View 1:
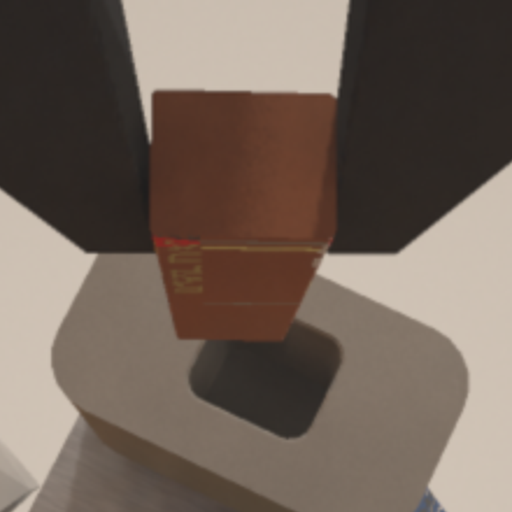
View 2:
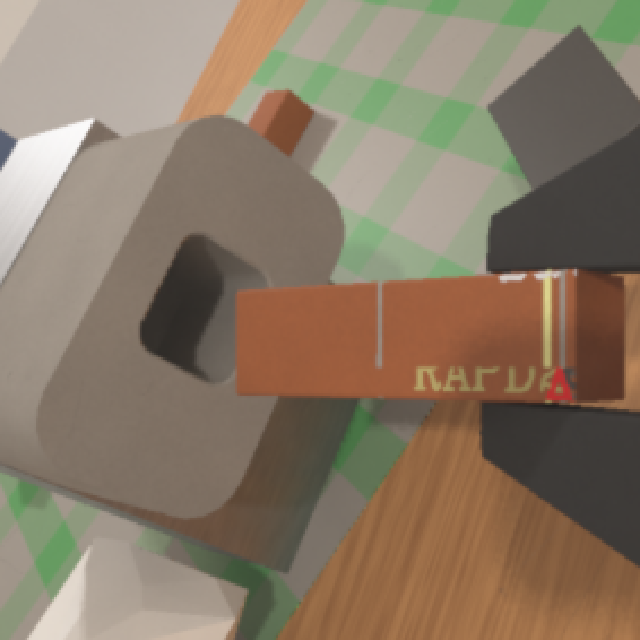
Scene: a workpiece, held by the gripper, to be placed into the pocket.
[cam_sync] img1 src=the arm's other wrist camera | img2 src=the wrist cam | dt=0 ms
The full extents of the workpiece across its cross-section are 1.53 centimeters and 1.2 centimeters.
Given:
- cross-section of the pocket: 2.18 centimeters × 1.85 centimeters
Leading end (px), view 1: [230, 297]
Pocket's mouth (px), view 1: [265, 367]
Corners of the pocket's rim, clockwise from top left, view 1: [230, 290], [349, 346], [301, 446], [180, 389]
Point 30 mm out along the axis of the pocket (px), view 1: [269, 309]
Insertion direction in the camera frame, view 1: [-0.01, 0.14, 0.99]
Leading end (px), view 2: [268, 343]
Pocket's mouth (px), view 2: [209, 310]
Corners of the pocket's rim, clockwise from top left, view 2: [192, 226], [277, 281], [226, 391], [133, 342]
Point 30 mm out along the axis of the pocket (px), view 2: [317, 309]
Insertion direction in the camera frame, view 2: [-0.76, -0.02, 0.65]
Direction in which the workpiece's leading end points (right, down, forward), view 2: [-0.84, 0.02, 0.54]
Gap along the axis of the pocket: 23.5 mm
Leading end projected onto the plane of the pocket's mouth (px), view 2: [187, 340]
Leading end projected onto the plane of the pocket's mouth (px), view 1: [233, 344]
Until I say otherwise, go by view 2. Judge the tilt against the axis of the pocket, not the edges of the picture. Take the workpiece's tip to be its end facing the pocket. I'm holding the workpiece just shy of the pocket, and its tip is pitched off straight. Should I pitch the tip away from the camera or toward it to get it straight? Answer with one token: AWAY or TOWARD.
AWAY
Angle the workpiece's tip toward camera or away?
away
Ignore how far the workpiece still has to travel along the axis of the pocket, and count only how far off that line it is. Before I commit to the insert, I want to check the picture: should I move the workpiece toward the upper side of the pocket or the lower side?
Move it toward the upper side in the picture.
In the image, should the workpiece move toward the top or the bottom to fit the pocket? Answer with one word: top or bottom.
top
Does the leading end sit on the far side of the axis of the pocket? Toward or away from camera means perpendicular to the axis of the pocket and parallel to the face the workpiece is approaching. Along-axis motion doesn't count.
No
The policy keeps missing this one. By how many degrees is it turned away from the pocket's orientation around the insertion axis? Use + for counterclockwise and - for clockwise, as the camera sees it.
25.6°
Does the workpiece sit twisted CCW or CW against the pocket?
It sits twisted 25.6° CCW.
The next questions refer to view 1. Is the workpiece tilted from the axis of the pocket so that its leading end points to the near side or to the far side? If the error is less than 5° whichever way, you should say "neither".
Far side
